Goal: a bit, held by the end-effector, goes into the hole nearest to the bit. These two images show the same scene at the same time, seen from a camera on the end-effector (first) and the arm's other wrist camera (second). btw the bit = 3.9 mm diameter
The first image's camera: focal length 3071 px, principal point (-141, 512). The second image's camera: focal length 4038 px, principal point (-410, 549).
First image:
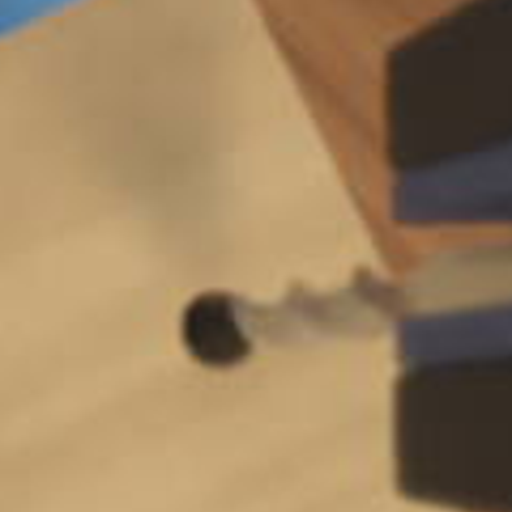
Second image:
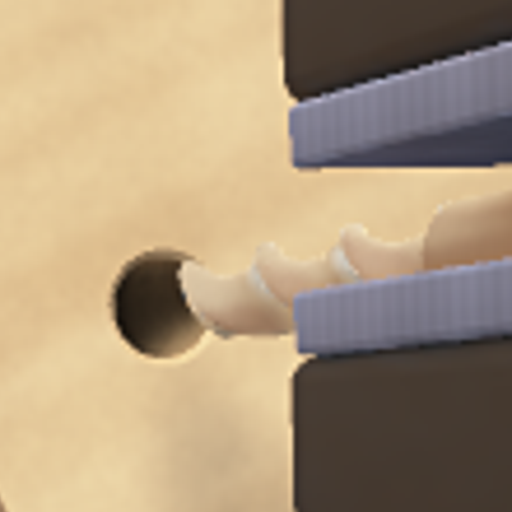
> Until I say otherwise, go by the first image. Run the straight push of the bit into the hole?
Yes. It's lined up and straight, so slide it straight in.
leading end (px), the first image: (252, 320)
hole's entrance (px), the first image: (219, 326)
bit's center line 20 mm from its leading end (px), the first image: (380, 299)
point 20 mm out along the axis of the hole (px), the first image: (336, 306)
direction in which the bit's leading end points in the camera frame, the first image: [-0.19, -0.01, 0.98]
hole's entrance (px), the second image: (164, 307)
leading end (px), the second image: (208, 300)
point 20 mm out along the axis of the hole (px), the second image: (325, 280)
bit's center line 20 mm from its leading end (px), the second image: (377, 270)
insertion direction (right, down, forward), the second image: [-0.17, -0.01, 0.99]
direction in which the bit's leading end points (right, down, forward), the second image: [-0.17, 0.00, 0.99]
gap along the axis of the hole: 6 mm
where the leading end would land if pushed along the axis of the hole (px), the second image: (164, 307)
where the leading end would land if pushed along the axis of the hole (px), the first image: (220, 326)
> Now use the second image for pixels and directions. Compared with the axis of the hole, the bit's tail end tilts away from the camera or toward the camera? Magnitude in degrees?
0°
